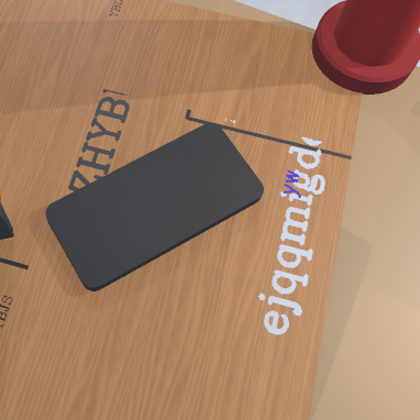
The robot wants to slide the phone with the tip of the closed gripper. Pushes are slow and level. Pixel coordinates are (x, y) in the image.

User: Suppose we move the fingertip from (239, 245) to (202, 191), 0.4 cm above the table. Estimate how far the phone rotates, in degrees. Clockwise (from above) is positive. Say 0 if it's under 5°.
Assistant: -18

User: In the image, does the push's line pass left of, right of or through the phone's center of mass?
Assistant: Right of it

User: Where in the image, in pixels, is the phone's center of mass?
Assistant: (155, 202)

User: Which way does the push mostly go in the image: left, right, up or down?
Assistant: up
